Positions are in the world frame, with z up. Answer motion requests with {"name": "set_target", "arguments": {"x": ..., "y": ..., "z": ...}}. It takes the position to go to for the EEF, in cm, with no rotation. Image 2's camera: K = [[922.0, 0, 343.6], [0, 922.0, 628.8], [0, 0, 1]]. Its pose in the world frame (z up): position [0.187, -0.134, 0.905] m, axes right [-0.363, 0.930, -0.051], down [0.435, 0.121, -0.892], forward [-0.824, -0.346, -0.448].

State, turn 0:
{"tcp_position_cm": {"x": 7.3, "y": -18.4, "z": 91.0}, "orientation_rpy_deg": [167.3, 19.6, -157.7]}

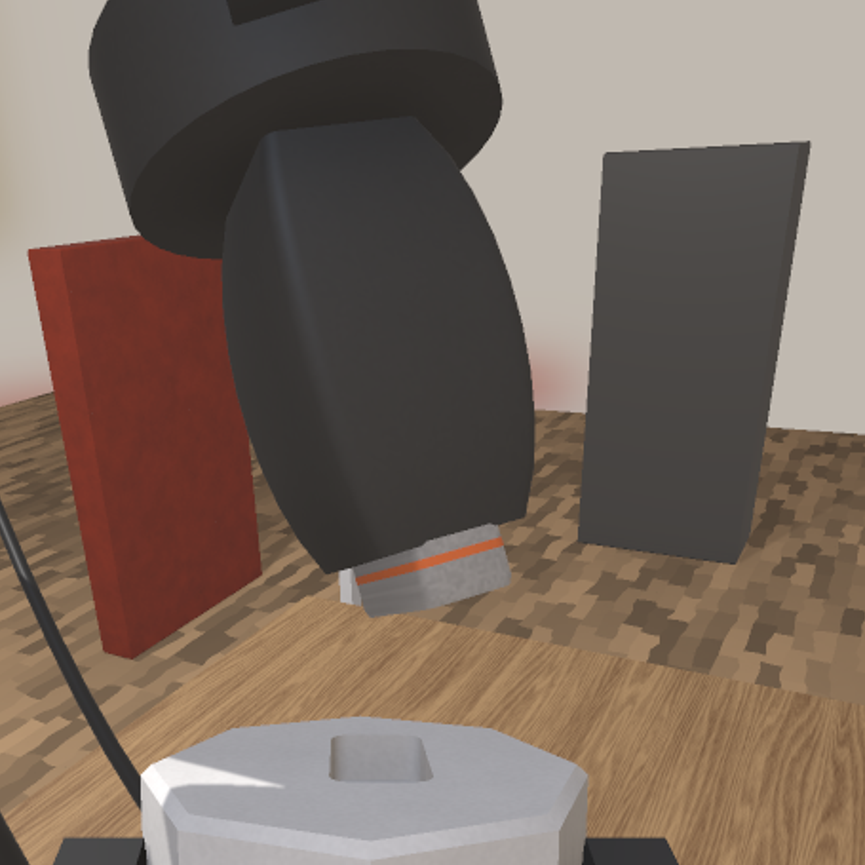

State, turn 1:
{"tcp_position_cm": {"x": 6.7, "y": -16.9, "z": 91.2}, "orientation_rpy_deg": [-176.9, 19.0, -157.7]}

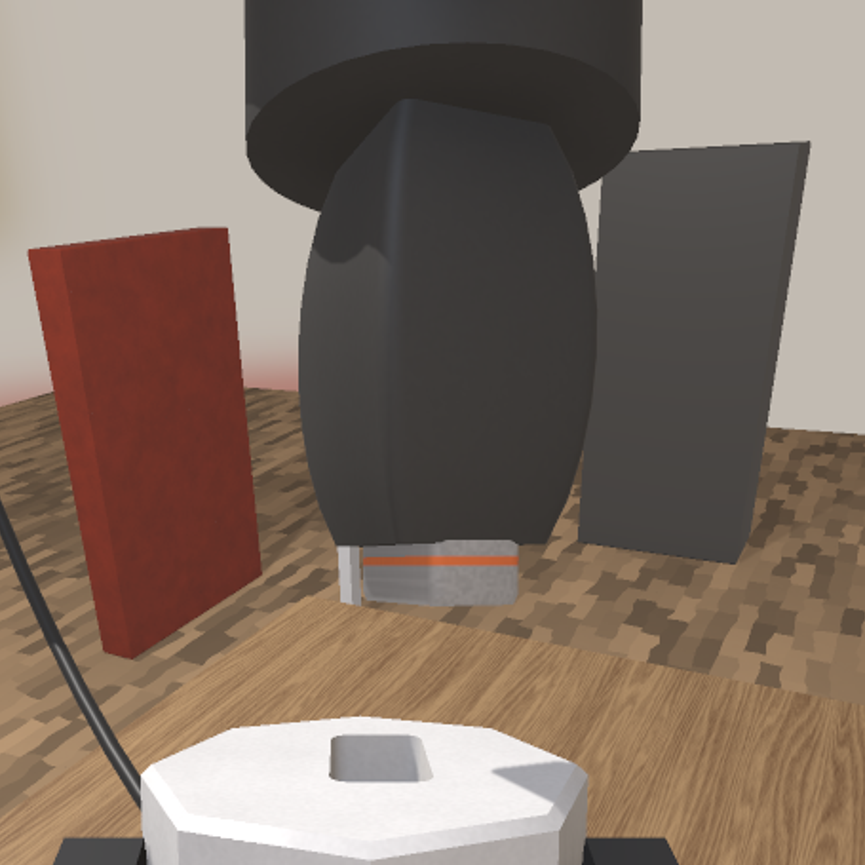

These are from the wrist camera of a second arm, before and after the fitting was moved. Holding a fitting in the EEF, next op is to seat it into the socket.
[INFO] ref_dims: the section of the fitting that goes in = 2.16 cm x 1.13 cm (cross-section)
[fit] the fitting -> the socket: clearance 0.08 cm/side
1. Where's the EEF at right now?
{"x": 6.7, "y": -16.9, "z": 91.2}
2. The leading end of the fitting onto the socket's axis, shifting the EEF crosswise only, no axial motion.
{"name": "set_target", "arguments": {"x": 6.2, "y": -17.8, "z": 90.9}}
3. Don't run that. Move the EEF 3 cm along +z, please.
{"name": "set_target", "arguments": {"x": 6.7, "y": -16.9, "z": 94.2}}
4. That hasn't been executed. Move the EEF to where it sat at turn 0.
{"name": "set_target", "arguments": {"x": 7.3, "y": -18.4, "z": 91.0}}
